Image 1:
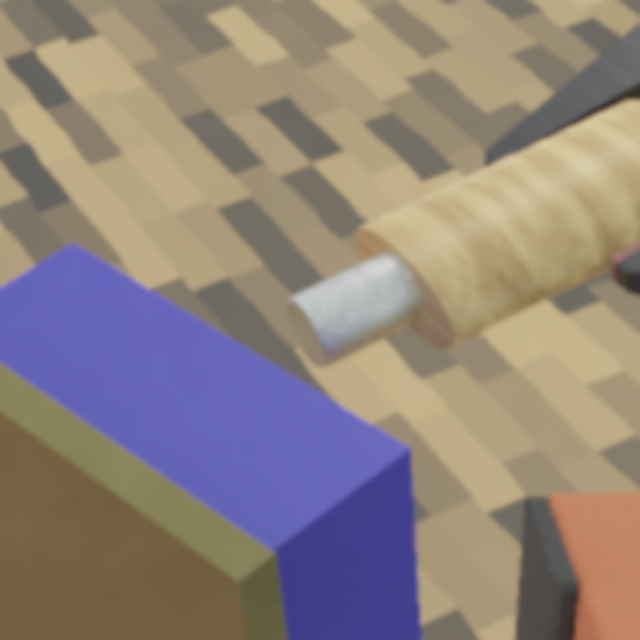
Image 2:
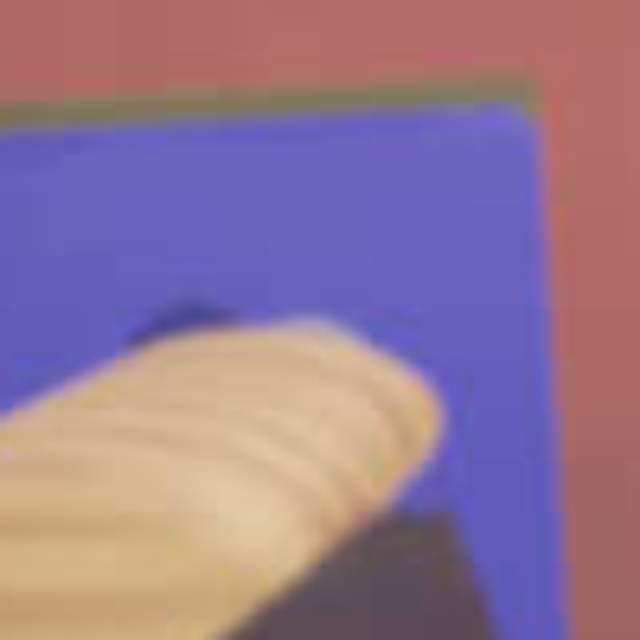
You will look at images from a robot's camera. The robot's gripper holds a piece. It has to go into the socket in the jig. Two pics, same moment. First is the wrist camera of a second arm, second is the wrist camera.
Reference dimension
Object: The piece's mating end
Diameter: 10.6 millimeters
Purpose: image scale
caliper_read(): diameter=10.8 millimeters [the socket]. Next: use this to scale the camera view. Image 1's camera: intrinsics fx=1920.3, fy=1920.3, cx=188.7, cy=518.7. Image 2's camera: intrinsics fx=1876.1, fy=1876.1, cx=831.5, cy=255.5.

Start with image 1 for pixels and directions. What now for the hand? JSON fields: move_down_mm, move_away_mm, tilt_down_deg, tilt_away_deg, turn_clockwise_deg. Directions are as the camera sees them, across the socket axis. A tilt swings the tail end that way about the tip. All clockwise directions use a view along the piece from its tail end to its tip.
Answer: {"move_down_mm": 8.8, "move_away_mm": -5.3, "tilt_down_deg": -8, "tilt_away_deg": 12, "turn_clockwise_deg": 0}
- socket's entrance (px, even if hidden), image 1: (249, 453)
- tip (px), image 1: (305, 334)
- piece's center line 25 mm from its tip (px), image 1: (461, 258)
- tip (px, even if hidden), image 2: (312, 381)
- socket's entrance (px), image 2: (195, 361)
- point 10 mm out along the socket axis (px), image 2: (189, 387)
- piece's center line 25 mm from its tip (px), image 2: (216, 454)
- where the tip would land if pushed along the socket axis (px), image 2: (310, 329)
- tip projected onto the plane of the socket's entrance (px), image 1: (196, 408)
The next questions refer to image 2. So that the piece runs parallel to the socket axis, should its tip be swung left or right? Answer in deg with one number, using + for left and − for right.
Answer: 15
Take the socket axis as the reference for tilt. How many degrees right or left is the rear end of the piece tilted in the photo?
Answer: 15° left.
